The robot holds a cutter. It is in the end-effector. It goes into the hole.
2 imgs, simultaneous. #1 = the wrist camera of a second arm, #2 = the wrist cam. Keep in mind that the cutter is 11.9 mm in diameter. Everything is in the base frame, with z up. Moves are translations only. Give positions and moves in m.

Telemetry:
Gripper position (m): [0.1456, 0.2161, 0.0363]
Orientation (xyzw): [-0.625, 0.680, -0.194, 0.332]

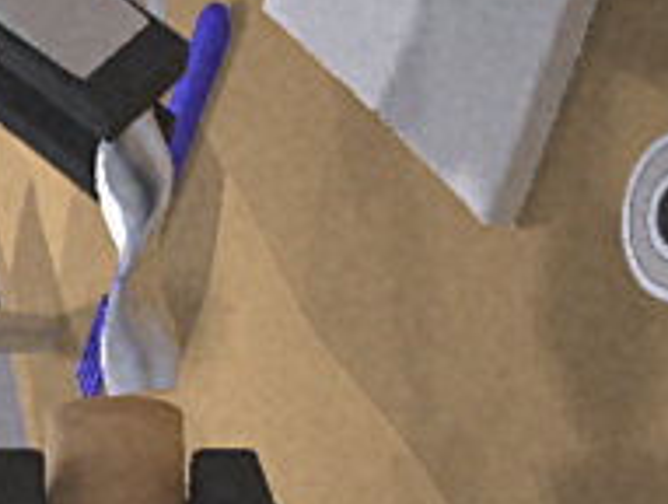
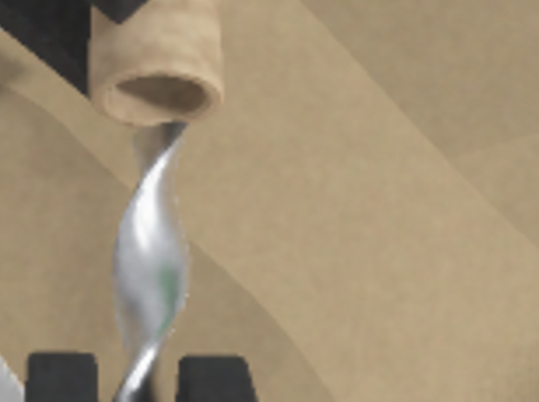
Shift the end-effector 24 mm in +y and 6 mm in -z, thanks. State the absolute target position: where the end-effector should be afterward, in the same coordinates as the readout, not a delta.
[0.1456, 0.2401, 0.0303]
